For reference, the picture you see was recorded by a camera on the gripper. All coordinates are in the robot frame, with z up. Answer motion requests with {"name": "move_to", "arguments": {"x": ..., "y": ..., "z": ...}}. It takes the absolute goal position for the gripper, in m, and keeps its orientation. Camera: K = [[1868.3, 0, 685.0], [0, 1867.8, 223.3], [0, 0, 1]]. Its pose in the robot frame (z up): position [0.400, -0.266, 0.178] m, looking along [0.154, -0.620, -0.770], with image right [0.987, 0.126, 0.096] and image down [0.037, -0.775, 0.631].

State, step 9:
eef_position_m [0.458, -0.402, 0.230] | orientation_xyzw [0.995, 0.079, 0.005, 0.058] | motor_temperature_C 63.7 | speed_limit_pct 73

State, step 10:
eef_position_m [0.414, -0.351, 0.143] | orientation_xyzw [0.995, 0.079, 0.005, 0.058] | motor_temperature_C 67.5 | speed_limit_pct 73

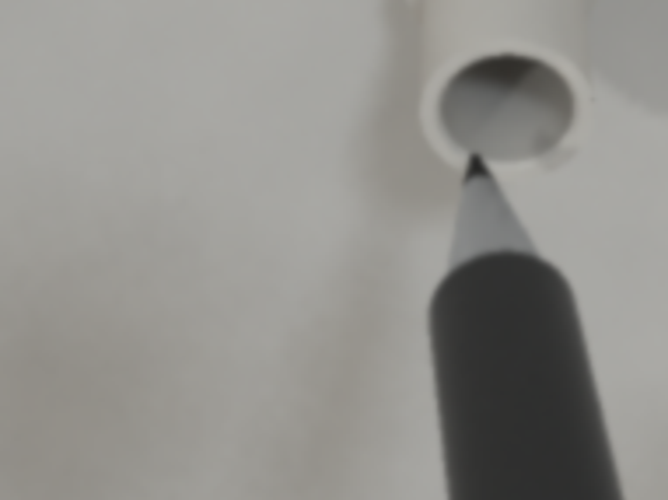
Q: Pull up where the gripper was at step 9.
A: [0.458, -0.402, 0.230]
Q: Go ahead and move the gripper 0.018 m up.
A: {"name": "move_to", "arguments": {"x": 0.414, "y": -0.351, "z": 0.161}}
